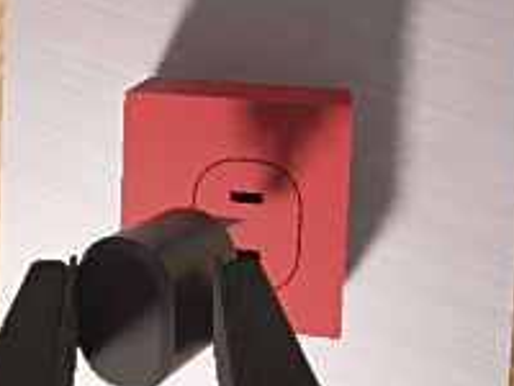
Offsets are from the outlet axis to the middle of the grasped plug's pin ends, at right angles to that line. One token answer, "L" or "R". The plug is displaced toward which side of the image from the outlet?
L
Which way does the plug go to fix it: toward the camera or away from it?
Toward the camera, 1.0 mm.
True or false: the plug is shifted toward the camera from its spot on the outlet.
False
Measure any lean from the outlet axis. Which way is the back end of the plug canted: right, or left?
It's canted left.
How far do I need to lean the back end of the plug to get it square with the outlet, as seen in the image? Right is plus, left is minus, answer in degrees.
17.6°
